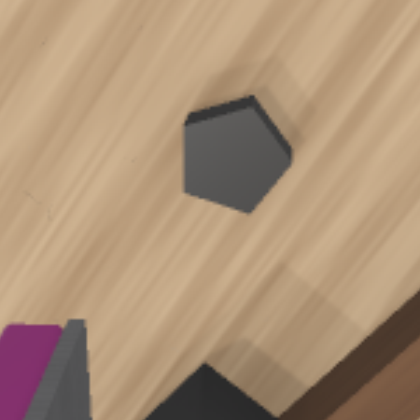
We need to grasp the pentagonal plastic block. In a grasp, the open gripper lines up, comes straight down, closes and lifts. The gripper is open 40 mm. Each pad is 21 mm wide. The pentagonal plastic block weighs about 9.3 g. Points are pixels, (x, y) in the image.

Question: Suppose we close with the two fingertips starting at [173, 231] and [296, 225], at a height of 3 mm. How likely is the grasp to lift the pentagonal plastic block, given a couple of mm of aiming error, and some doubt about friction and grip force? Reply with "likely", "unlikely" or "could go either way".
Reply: unlikely
